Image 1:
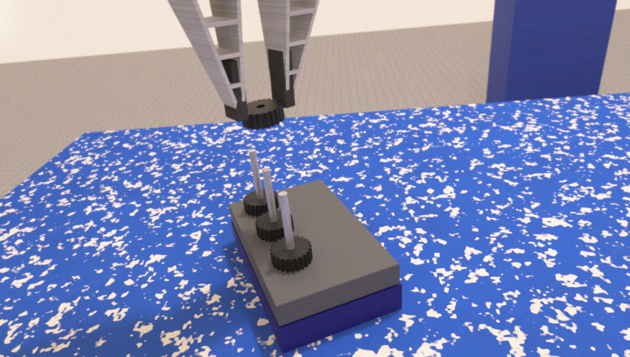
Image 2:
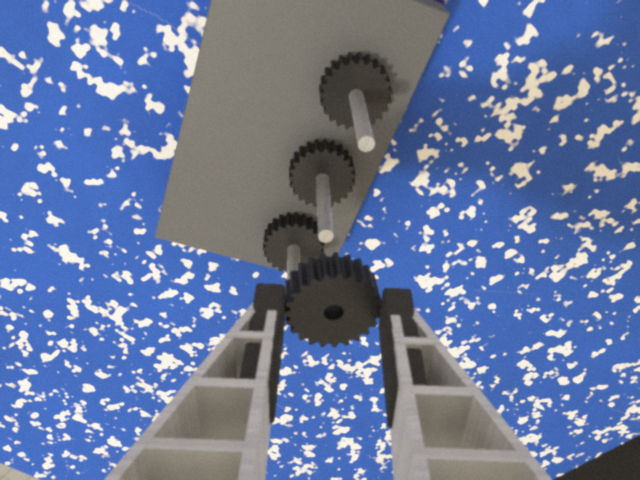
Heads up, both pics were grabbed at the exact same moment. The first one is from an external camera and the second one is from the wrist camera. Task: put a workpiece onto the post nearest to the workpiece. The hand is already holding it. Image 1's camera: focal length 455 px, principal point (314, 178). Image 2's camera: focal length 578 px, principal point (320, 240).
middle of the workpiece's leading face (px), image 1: (263, 120)
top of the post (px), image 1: (265, 169)
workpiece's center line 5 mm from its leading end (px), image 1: (262, 113)
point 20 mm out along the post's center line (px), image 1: (261, 141)
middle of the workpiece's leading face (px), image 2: (330, 289)
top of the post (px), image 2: (325, 236)
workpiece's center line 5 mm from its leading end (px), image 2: (332, 301)
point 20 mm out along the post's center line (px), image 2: (328, 273)
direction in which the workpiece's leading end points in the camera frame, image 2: [-0.08, -0.57, 0.81]
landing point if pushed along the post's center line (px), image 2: (325, 220)
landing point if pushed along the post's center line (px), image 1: (271, 172)
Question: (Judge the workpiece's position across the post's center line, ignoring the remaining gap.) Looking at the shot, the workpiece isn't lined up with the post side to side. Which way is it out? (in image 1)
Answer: Right
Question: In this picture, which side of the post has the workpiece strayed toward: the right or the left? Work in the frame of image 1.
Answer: It has strayed toward the right.
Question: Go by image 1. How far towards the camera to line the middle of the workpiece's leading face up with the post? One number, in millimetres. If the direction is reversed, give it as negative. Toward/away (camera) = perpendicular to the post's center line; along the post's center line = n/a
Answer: -5.1
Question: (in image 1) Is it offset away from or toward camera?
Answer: Toward
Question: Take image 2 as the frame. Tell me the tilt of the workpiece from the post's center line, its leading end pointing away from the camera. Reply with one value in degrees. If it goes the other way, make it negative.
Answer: 0
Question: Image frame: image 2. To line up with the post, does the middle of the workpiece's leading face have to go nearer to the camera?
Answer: no
